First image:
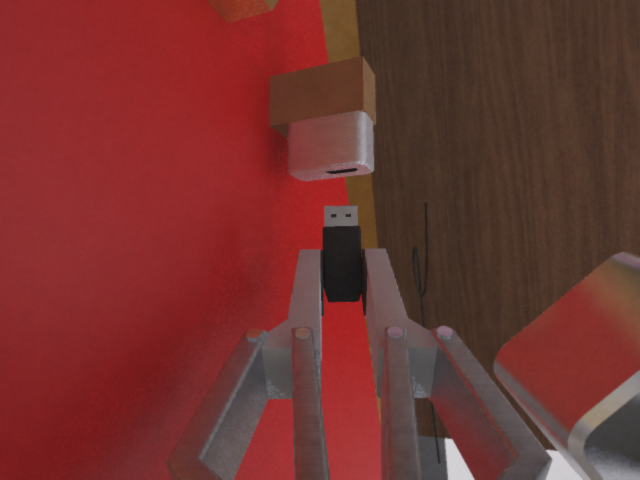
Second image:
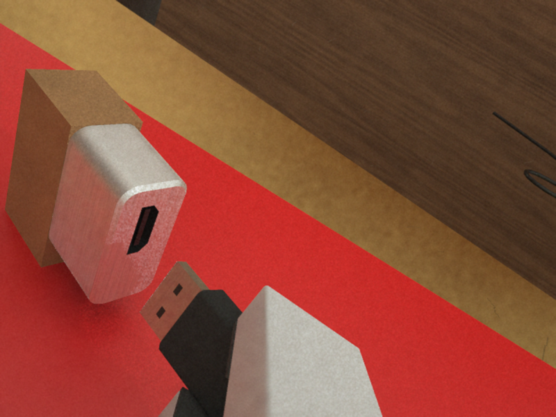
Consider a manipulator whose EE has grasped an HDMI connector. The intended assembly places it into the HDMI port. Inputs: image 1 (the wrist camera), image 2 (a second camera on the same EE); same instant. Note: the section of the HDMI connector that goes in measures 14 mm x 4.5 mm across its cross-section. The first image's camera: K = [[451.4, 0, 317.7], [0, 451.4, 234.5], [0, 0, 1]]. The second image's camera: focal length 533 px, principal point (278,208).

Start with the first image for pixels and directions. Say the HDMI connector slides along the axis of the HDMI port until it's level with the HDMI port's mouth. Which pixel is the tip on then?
(340,167)

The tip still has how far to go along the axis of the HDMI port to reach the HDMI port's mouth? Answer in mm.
17.3 mm

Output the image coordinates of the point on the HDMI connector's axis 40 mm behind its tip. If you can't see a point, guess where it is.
(343,301)

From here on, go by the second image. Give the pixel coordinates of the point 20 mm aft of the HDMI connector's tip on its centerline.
(223,359)

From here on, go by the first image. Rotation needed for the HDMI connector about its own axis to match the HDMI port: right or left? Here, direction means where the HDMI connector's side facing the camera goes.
left

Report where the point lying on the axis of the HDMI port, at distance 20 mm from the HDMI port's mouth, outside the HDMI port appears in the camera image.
(342,215)

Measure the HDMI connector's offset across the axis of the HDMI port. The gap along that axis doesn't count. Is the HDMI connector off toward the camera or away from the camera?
toward the camera

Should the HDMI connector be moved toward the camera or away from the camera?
away from the camera

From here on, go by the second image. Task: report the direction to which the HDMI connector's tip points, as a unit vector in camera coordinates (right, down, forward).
[-0.64, -0.62, 0.44]

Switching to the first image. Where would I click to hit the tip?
(340,206)

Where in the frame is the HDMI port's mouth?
(342,171)

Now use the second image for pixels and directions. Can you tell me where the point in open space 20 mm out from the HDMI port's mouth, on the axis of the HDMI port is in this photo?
(192,291)

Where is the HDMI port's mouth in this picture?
(143,229)

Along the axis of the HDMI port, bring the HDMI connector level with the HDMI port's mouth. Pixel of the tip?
(123,231)

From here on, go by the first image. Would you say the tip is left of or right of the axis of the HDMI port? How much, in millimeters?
left, 0.9 mm

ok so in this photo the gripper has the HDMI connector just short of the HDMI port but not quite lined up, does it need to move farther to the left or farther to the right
farther to the right

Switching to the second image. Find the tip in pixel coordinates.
(165,286)

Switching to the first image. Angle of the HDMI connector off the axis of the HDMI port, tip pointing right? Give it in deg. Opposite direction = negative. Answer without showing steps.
-1

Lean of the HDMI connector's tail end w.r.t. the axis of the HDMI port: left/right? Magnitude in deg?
right, 1 degree

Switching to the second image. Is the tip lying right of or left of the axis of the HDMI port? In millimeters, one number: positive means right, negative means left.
-3.7

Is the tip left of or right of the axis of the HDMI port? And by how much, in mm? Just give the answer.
left, 3.7 mm
